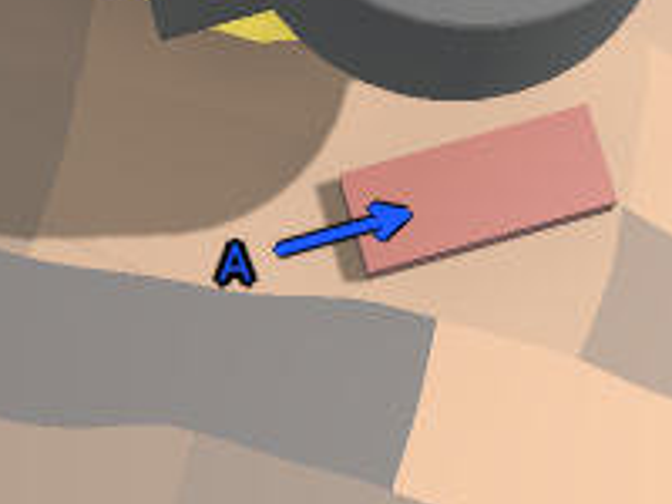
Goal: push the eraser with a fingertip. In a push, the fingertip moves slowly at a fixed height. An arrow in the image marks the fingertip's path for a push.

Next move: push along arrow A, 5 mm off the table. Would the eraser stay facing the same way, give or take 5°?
Yes.
